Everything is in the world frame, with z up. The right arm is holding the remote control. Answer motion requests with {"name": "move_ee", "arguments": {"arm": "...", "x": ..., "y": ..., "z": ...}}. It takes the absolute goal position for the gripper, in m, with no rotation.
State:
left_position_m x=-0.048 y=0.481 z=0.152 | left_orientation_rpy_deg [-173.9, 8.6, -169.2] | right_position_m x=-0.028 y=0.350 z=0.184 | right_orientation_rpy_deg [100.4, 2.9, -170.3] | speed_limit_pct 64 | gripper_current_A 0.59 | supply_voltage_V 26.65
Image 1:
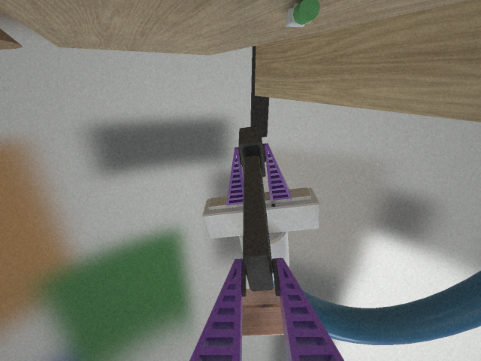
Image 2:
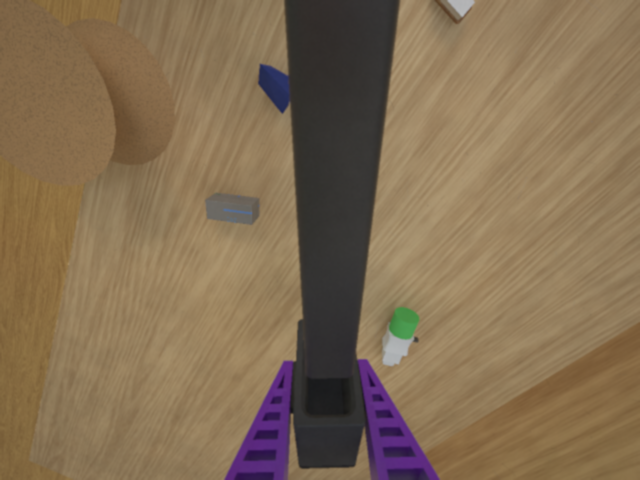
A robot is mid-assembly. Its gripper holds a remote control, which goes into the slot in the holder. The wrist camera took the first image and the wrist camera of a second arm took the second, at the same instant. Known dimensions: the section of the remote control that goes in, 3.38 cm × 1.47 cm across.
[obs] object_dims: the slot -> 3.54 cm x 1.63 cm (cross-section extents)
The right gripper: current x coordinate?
-0.028
